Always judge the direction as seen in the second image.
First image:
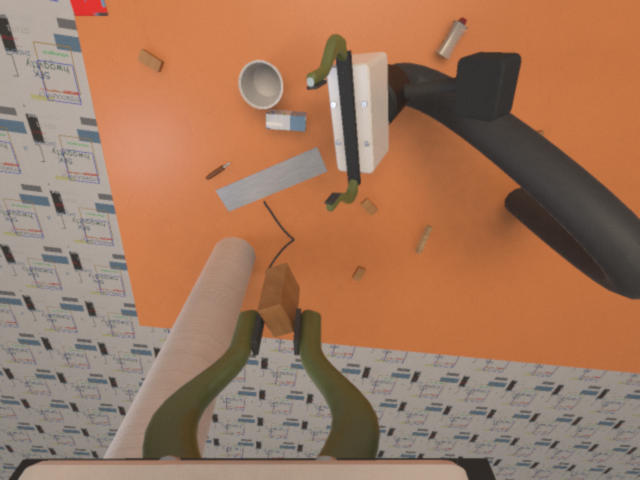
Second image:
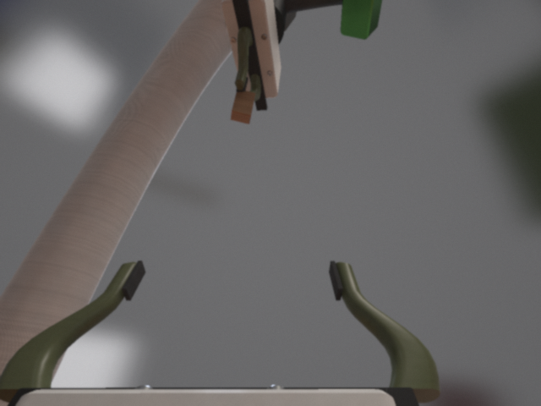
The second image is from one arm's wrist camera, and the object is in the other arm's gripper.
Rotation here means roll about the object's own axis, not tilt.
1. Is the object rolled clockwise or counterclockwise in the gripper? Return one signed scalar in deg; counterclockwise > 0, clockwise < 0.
-21
